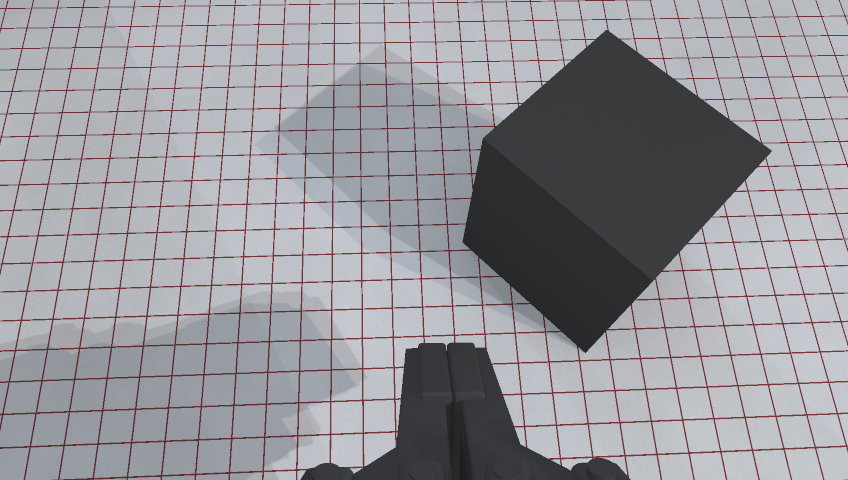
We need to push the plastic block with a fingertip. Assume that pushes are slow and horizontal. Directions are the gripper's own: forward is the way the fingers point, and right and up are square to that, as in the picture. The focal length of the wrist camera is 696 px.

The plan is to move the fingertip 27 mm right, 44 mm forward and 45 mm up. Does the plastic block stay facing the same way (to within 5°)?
No

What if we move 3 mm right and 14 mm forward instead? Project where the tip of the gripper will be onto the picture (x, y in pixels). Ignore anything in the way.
(453, 355)
